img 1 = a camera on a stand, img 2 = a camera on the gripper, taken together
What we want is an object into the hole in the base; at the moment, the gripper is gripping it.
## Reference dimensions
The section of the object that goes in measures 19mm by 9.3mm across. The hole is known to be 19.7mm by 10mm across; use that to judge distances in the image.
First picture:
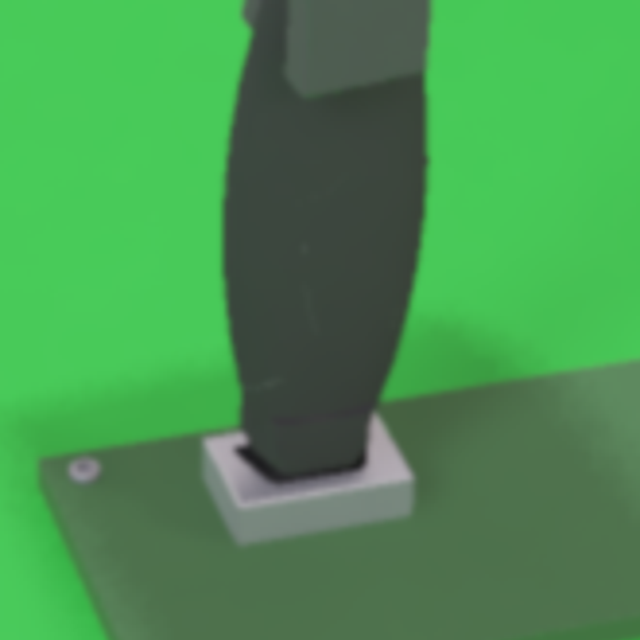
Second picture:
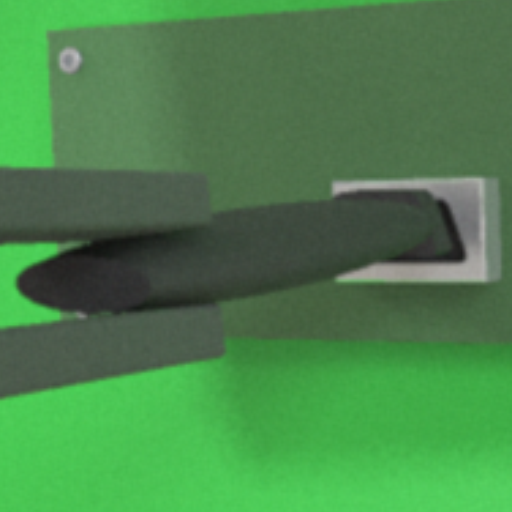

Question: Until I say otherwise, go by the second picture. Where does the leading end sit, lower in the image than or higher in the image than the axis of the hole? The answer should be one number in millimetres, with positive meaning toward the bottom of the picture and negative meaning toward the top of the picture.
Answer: -2.0
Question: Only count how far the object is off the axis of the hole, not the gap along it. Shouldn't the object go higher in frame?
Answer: No
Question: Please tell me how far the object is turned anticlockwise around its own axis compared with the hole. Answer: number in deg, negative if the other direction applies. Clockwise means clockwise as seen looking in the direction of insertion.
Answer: -1
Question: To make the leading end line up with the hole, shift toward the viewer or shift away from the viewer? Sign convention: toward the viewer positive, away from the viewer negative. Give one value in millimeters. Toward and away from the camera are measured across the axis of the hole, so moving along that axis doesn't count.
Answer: -0.5
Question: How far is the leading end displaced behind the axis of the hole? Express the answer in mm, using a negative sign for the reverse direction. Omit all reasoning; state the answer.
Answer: -0.5
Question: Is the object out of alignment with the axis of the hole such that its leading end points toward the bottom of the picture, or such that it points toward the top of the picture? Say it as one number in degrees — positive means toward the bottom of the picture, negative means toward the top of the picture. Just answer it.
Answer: -3
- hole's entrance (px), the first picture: (308, 456)
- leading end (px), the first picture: (312, 454)
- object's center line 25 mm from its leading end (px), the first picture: (320, 299)
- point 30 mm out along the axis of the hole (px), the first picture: (318, 276)
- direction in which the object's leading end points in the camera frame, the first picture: [-0.01, 0.90, 0.44]
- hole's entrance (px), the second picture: (406, 231)
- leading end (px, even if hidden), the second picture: (402, 218)
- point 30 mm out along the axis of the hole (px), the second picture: (310, 243)
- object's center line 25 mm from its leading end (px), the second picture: (321, 235)
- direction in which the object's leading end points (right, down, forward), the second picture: [0.40, -0.12, 0.91]
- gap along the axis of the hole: 2.0 mm
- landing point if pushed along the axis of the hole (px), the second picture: (407, 218)
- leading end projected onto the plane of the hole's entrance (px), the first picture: (311, 465)
